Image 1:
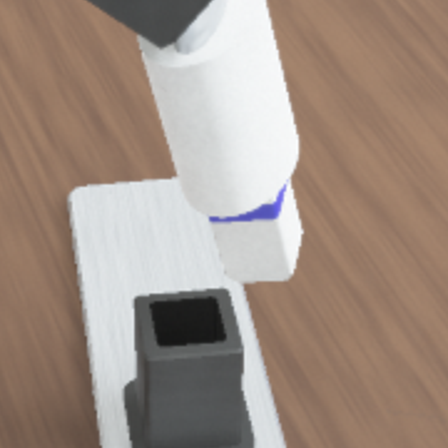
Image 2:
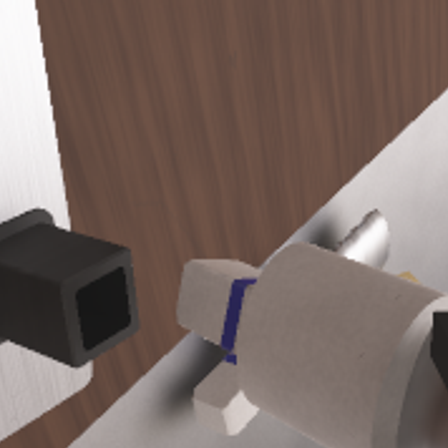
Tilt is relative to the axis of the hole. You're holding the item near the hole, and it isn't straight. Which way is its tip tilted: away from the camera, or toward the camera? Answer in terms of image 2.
away
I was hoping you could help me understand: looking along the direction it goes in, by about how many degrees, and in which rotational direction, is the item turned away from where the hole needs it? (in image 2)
19° clockwise
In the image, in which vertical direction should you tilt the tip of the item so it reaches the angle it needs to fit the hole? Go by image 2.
Down
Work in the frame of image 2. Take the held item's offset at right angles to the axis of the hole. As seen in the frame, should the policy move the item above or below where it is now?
Below
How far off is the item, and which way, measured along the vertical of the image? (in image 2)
7 mm toward the top
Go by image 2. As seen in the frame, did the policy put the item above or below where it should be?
Above
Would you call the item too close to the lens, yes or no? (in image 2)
No
